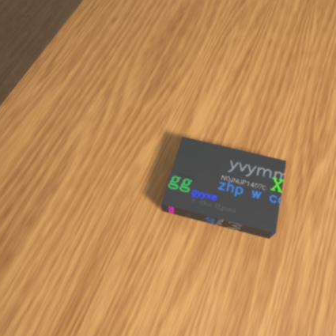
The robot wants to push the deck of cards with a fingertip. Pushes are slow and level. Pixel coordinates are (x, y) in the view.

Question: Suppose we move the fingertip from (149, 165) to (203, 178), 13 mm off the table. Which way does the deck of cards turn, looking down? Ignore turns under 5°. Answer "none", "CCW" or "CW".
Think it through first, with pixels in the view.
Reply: In the view, it goes mostly right.
The center of mass is at (224, 186).
The push's line passes through the center of mass.
Pushing right, through the center of mass, slides it with almost no turn.
Answer: none
